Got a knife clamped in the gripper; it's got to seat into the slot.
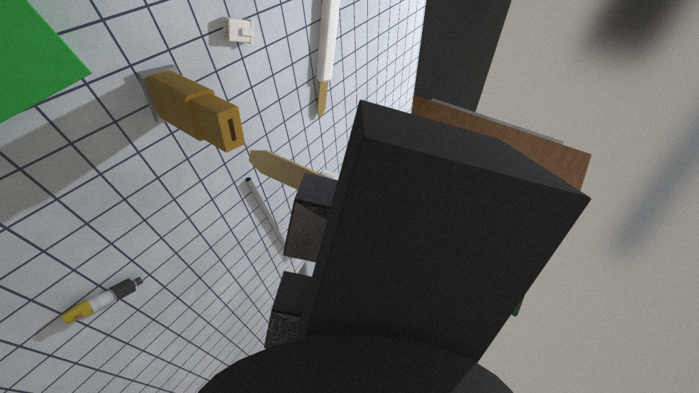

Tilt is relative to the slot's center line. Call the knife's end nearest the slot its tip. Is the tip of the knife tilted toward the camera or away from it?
toward
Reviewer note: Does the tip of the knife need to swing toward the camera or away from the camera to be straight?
The tip needs to swing 13° away from the camera.
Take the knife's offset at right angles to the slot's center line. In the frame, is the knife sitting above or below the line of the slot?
Below
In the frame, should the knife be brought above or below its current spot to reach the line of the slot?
Above
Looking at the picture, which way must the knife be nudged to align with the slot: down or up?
Up
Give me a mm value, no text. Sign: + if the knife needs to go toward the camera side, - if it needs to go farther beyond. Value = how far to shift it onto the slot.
-1.1
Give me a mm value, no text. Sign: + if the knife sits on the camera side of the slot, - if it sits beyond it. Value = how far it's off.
1.1
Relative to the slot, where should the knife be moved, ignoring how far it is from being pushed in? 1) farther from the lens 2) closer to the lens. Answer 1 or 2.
1
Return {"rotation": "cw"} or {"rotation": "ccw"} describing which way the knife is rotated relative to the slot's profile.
{"rotation": "cw"}
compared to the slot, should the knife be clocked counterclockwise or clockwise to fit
counterclockwise
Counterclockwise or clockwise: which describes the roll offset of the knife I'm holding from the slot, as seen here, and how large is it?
Clockwise, 18°.
